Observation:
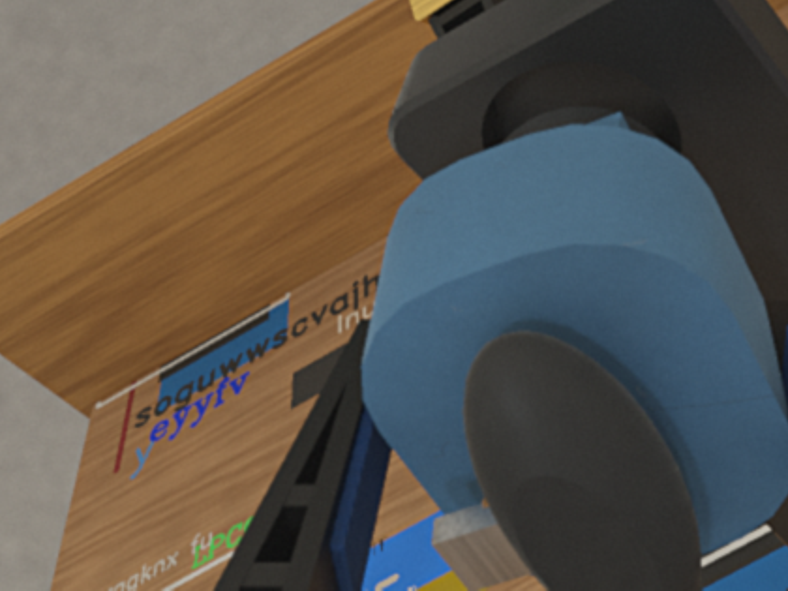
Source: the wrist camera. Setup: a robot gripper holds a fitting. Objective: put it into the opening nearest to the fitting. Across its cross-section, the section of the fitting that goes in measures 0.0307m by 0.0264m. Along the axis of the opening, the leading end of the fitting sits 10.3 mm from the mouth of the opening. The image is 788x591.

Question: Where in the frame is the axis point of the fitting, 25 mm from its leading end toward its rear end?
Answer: (584, 306)

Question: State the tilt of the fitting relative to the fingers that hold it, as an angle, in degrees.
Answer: 4 deg

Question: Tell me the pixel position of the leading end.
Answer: (581, 180)

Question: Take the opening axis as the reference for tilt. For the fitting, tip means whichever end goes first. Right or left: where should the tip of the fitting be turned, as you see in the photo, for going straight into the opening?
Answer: right

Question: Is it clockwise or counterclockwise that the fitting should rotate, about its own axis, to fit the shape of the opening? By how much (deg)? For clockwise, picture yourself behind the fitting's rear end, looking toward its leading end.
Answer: Counterclockwise, 12 deg

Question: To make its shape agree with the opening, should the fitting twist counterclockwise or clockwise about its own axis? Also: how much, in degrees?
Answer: Counterclockwise, 12 deg

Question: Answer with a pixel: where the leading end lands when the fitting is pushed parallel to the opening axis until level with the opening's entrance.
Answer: (588, 133)

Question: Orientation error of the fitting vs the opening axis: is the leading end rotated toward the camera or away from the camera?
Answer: Away

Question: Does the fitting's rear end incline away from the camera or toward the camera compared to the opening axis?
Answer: Toward

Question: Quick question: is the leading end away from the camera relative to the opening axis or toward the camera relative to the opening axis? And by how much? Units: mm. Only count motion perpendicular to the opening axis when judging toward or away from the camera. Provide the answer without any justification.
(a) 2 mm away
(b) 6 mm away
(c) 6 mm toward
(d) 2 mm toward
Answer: d

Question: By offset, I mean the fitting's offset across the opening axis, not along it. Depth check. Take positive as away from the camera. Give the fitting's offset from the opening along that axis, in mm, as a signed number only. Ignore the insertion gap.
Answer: -2

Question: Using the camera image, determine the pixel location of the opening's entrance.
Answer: (581, 143)

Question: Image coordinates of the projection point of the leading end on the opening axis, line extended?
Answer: (573, 189)
